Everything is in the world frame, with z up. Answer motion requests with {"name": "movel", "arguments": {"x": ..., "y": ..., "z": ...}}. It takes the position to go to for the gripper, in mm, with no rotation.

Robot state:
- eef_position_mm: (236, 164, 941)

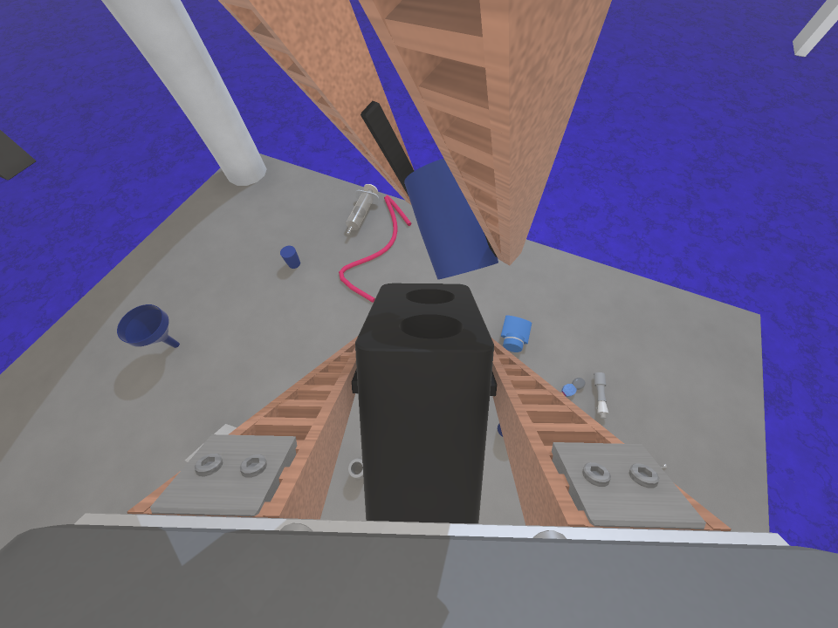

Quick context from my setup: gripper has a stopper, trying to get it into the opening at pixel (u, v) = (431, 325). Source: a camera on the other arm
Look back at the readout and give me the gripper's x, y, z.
(236, 164, 941)
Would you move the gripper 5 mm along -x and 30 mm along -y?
{"name": "movel", "arguments": {"x": 231, "y": 134, "z": 941}}
